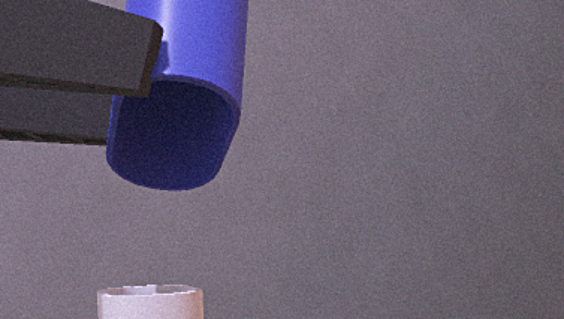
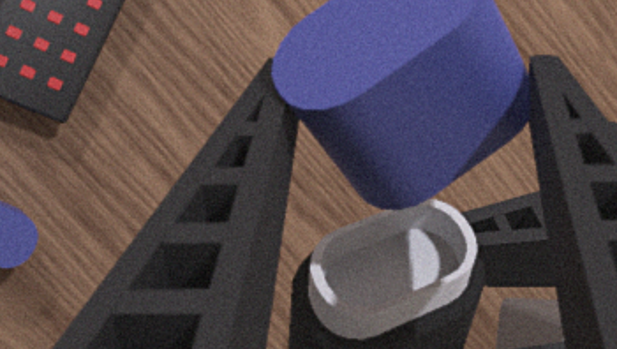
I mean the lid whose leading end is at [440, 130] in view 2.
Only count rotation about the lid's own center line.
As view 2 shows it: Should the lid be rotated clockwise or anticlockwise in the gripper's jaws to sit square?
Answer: clockwise
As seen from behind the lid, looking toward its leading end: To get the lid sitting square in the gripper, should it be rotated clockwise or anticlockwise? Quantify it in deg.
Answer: clockwise, 28°
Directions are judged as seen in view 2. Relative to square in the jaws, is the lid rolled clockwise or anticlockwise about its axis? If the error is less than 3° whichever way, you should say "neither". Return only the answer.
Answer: anticlockwise
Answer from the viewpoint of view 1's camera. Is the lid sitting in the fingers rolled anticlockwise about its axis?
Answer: no
